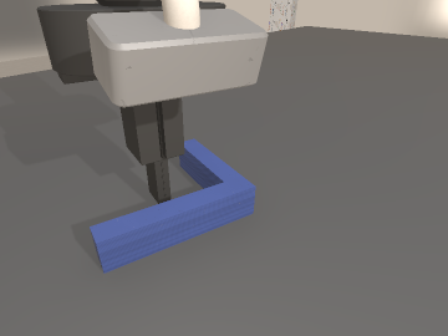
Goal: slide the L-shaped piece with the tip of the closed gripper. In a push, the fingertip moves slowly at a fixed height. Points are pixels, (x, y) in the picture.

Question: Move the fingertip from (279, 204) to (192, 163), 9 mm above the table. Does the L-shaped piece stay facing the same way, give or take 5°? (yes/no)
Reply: no

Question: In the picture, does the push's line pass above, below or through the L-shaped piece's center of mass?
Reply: Above it

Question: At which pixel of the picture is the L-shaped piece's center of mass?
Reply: (193, 196)
